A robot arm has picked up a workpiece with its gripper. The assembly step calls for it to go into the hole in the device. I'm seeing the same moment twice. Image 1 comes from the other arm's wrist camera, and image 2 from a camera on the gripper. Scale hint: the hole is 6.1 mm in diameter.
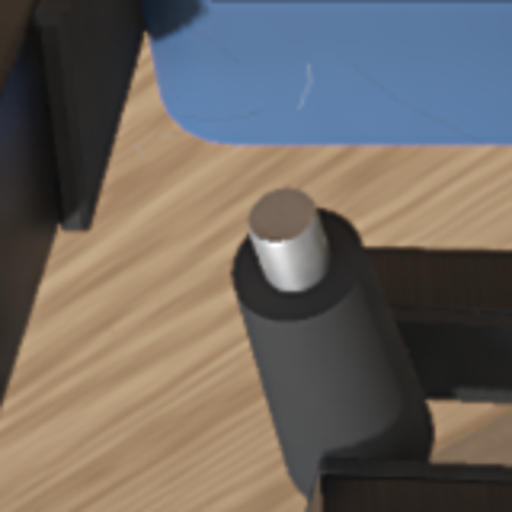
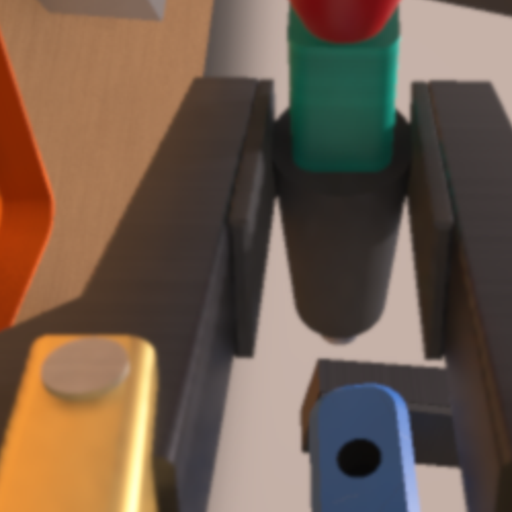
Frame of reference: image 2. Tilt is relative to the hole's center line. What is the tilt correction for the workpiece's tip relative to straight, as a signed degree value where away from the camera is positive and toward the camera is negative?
-10°

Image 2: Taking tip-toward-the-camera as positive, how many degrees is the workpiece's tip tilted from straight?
-10 degrees

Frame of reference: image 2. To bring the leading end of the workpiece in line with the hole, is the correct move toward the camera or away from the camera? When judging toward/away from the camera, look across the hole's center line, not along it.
toward

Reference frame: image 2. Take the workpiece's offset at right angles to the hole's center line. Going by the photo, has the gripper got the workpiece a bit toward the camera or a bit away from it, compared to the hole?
A bit away from the camera, 6.1 mm.
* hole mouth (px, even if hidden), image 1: (354, 69)
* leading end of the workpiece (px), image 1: (281, 214)
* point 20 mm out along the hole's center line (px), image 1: (358, 224)
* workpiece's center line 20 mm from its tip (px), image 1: (330, 355)
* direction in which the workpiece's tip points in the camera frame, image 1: [-0.16, -0.75, -0.64]
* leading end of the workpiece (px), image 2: (339, 327)
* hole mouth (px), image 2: (359, 457)
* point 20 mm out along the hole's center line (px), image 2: (343, 360)
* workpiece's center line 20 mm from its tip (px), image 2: (340, 228)
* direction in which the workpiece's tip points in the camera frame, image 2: [-0.02, 0.68, 0.73]
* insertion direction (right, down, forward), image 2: [0.10, 0.78, 0.61]
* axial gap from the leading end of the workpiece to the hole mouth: 19.1 mm
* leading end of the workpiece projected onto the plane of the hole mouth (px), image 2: (354, 419)
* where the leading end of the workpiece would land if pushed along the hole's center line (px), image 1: (266, 66)

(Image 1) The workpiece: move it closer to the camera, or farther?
Closer

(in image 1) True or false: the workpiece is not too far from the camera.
False
